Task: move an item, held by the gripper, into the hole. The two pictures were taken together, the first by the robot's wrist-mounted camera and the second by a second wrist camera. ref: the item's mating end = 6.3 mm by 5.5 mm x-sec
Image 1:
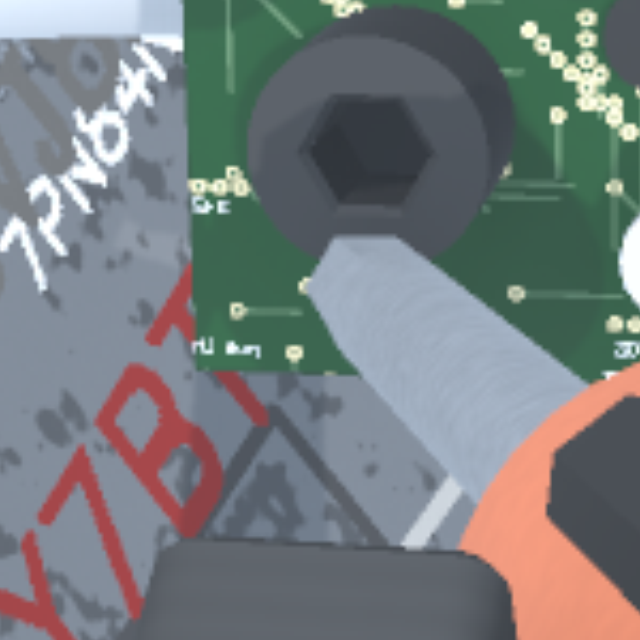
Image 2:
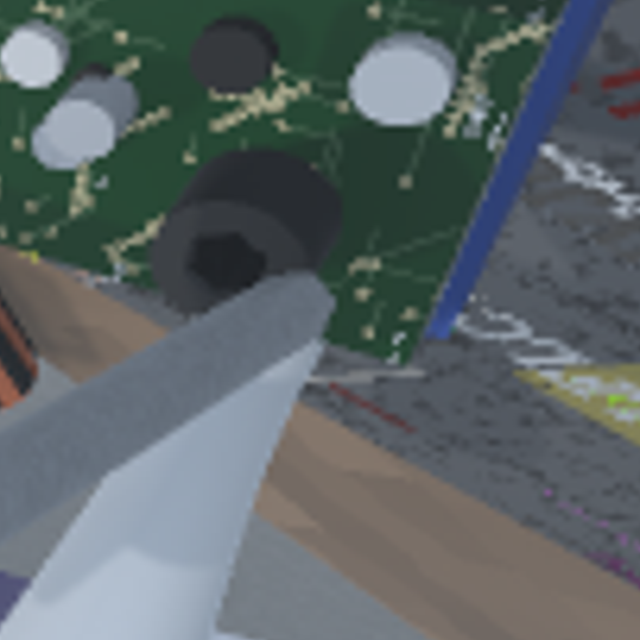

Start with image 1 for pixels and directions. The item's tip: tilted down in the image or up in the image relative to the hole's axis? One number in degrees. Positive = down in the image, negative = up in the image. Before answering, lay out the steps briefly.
Tip at x=363, y=286
50 mm back along its center line: x=535, y=447
If it were straight, that would be at x=94, y=637
The difference has a component of 167.4 px up in the image
At about 24.42 px/mm, that's 167.4 / 24.42 = 6.9 mm
Its rear end leans asin(6.9 / 50) = 8° that way, so its tip points down in the image
So: 8

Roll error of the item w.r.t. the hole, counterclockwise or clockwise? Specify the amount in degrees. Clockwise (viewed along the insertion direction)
clockwise, 1°

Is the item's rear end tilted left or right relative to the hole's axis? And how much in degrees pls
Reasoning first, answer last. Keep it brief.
Tip at x=363, y=286
50 mm back along its center line: x=535, y=447
If it were straight, that would be at x=94, y=637
The difference has a component of 430.3 px right
At about 25.64 px/mm, that's 430.3 / 25.64 = 16.8 mm
Its rear end leans asin(16.8 / 50) = 20° that way, so its tip points left
So: right, 20°

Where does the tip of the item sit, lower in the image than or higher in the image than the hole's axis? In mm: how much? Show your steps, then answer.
Tip at x=363, y=286, hole at x=367, y=155
Gap along the axis ≈ 2.4 mm
Pushed straight in, it lands at x=373, y=274
Its miss has a component of 118.4 px down in the image
Scale that way ≈ 18.08 px/mm
Offset = 118.4 / 18.08 = 6.5 mm
So: lower, 6.5 mm
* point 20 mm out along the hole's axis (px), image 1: x=280, y=253
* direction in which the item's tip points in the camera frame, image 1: [-0.29, -0.12, 0.95]
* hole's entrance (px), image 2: x=226, y=266
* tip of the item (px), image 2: x=297, y=304
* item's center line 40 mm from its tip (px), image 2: x=73, y=441
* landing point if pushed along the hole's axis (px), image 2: x=307, y=288

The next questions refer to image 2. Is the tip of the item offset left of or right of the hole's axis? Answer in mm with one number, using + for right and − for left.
6.4
